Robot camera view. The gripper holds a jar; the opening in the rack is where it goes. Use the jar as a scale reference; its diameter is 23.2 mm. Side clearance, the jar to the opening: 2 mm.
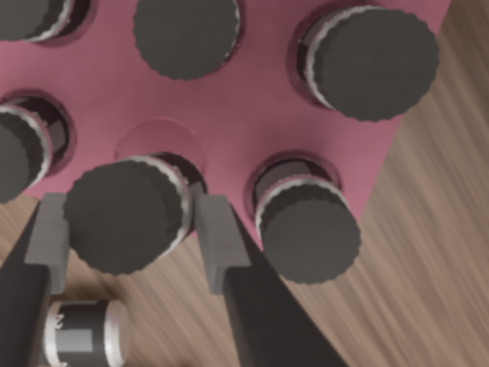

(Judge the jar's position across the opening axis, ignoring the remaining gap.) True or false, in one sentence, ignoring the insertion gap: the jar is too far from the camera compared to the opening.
True, it is too far from the camera.
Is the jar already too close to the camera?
No
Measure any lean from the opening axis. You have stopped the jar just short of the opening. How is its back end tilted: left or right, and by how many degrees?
Left, 13°
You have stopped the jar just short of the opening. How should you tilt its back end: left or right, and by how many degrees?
Right, 13°
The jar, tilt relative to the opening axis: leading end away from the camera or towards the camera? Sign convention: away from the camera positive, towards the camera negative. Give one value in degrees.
7
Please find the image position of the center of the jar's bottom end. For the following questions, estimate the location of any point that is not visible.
(166, 195)
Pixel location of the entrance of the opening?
(159, 165)
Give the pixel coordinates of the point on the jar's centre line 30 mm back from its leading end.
(128, 214)
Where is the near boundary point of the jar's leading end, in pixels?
(180, 161)
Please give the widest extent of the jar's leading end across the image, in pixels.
73 px
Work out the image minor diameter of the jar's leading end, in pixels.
70 px
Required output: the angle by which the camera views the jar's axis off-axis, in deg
17°
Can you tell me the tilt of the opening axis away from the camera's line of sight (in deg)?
16°
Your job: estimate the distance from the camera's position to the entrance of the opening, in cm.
15.6 cm
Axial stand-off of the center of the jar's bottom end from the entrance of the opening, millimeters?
22.0 mm
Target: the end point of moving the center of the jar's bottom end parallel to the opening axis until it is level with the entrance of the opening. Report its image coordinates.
(173, 172)
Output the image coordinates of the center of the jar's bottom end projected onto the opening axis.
(150, 187)
